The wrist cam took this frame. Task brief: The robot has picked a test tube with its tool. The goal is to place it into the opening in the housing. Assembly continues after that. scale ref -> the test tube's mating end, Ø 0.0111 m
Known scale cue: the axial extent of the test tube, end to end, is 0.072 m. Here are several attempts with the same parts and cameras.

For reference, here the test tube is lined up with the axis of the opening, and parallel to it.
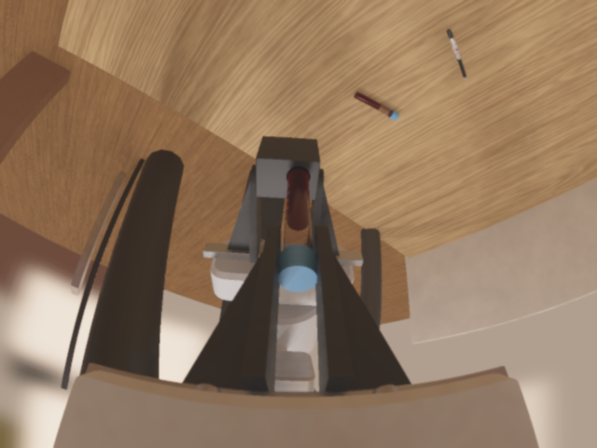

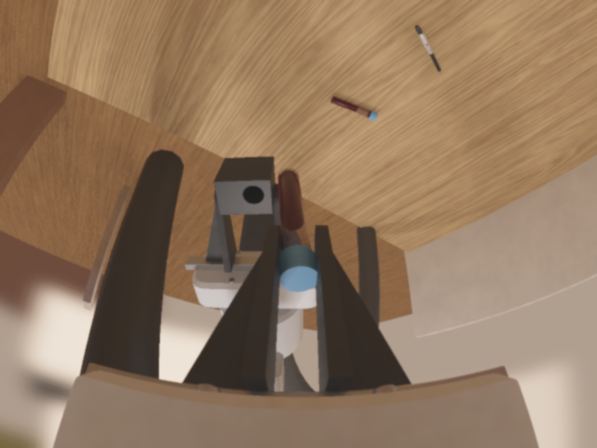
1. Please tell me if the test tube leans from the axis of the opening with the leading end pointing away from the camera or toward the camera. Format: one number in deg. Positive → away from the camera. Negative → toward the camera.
0

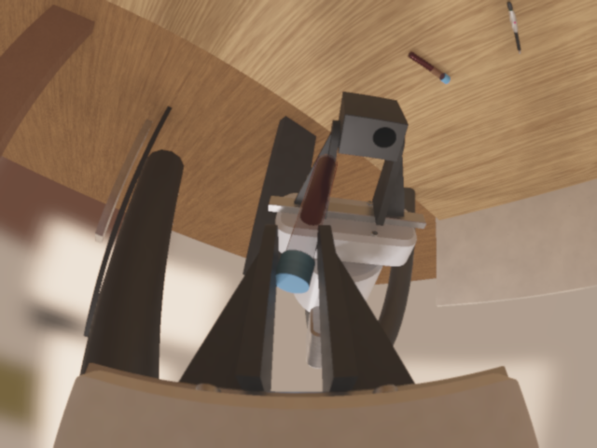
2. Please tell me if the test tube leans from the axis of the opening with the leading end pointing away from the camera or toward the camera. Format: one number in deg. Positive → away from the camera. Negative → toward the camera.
0

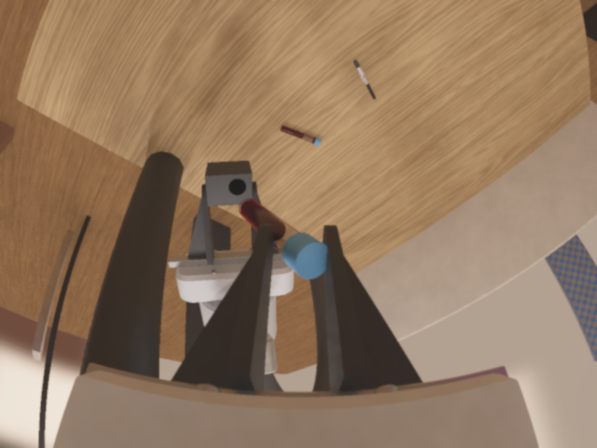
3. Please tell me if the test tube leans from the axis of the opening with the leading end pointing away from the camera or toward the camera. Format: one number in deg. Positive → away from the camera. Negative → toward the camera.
9

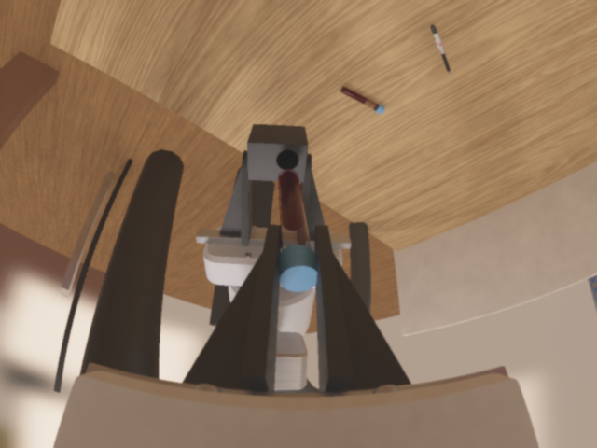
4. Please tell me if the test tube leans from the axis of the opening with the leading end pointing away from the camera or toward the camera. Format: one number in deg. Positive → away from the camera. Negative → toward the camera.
0

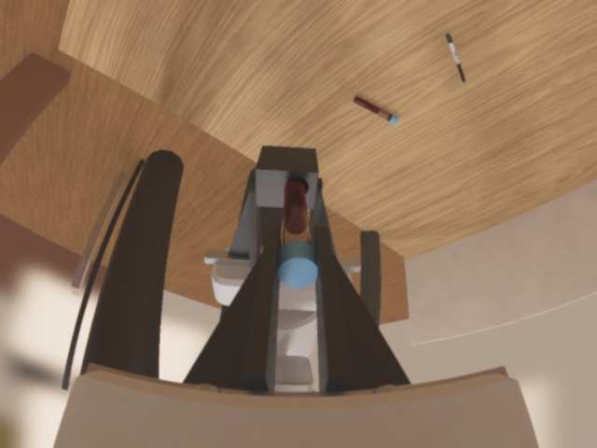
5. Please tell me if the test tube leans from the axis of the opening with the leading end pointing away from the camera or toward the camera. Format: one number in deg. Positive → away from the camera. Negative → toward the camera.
8

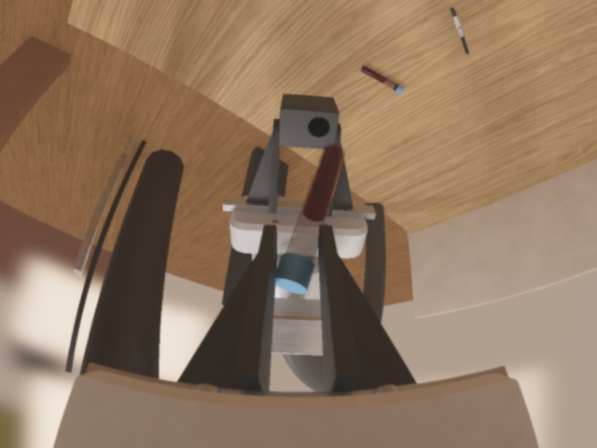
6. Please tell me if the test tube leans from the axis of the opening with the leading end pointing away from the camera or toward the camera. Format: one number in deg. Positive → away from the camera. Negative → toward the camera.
-14

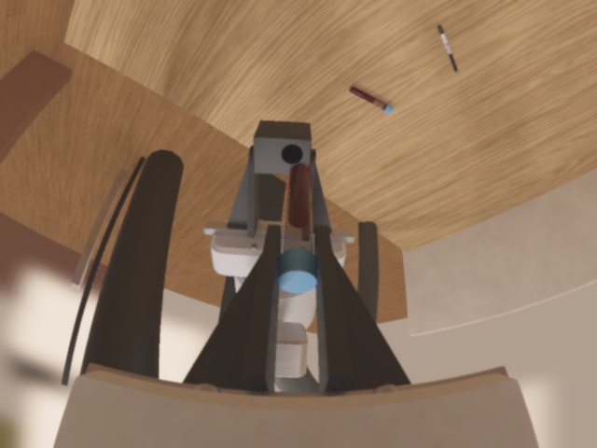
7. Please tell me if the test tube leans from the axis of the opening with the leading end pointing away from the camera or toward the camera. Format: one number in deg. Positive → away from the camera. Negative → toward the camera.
-5
